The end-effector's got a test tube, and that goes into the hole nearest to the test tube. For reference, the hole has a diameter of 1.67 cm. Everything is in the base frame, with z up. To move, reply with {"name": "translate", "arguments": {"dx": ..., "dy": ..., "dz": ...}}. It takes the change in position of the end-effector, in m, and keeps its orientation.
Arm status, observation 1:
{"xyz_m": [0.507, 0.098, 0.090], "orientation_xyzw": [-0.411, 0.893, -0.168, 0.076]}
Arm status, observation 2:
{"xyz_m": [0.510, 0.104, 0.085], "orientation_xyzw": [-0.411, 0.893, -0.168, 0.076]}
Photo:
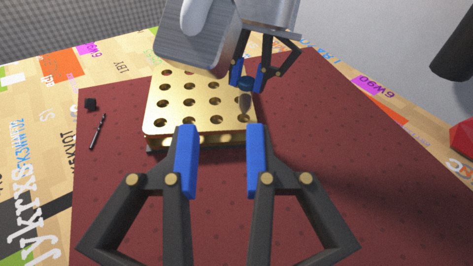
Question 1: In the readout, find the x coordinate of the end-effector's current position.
0.510 m
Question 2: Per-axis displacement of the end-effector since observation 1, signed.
[0.003, 0.006, -0.005]
